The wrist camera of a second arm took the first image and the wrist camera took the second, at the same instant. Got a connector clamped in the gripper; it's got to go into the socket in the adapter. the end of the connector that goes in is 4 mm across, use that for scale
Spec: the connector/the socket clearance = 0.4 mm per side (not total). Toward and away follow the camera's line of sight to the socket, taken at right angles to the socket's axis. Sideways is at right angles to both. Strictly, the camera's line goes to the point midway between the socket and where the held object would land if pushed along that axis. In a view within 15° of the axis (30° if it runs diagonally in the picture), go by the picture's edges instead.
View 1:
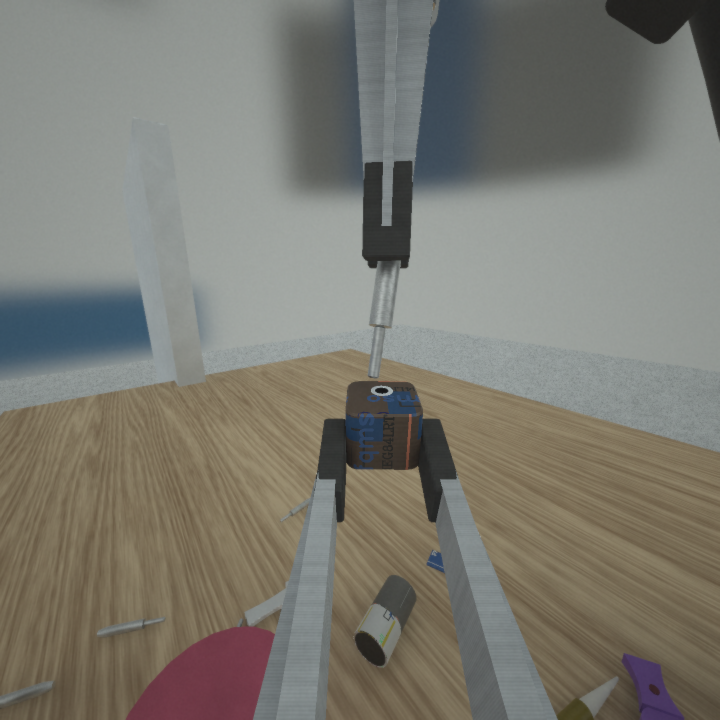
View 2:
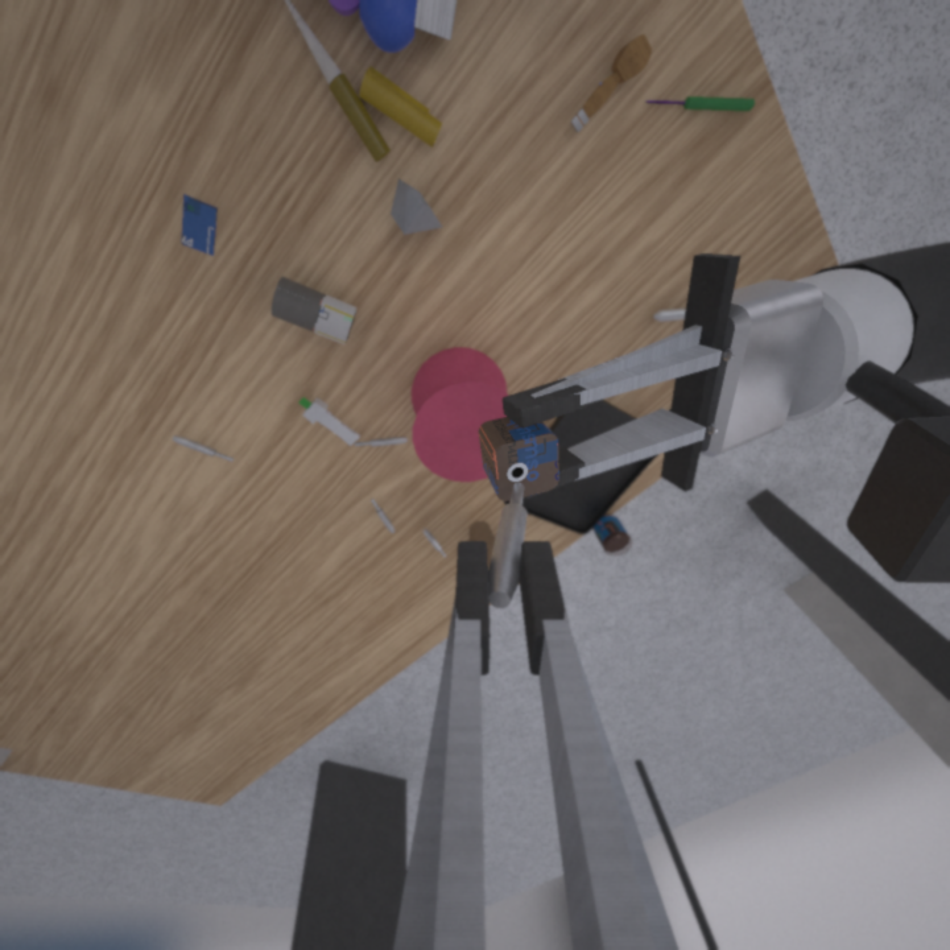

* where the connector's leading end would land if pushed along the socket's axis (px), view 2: (515, 480)
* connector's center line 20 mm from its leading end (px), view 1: (381, 320)
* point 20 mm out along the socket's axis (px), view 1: (383, 335)
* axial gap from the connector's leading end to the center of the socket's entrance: 4 mm
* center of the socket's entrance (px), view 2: (517, 472)

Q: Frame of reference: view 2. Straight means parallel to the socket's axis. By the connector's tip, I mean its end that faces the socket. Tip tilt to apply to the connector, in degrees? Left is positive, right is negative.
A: +18.1°

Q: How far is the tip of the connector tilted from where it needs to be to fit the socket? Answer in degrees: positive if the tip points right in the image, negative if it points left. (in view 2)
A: +18.1°

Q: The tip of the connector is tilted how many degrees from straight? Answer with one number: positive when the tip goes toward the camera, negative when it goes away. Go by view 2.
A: -16.5°

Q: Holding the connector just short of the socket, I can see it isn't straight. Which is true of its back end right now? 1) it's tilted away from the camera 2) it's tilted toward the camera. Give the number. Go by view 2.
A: 2
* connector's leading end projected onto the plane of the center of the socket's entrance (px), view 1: (372, 389)
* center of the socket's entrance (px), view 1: (381, 390)

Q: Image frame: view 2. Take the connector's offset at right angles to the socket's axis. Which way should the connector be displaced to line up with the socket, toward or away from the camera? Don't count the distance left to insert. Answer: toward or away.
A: toward

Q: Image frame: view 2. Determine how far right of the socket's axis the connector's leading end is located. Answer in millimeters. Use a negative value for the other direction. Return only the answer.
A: -2

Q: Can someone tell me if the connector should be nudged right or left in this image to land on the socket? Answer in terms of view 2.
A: It should be nudged right.
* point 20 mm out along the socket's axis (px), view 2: (537, 505)
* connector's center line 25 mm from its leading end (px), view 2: (511, 526)
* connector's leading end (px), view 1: (373, 378)
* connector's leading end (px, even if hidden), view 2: (518, 486)

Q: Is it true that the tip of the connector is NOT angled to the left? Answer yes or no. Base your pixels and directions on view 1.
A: no

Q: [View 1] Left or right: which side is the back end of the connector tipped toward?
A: Right
